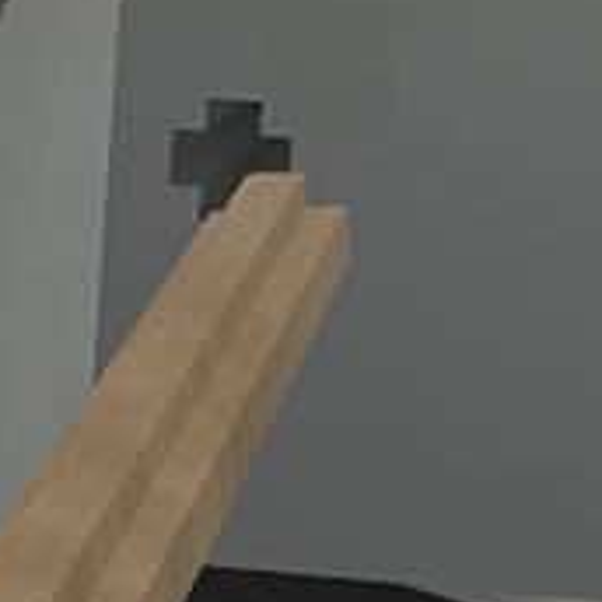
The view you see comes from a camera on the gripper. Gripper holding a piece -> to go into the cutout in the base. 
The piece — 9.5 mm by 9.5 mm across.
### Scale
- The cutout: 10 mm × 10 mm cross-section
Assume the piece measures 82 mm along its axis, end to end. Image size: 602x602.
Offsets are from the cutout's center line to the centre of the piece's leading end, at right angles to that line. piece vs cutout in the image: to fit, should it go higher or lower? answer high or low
low

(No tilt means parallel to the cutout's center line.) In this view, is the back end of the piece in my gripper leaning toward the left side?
No

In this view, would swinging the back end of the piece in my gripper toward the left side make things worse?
No

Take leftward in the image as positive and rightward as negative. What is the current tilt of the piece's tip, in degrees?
3°

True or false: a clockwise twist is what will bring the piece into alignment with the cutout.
True

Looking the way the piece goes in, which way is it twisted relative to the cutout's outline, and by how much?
Counterclockwise, 5°

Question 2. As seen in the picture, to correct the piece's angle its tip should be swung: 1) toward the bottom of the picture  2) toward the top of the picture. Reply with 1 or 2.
1

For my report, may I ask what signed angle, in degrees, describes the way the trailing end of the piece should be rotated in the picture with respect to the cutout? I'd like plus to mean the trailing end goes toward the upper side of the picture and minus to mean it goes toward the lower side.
+10°

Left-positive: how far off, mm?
-11 mm

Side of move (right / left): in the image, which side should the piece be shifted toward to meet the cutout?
Left

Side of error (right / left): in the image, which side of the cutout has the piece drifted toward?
Right
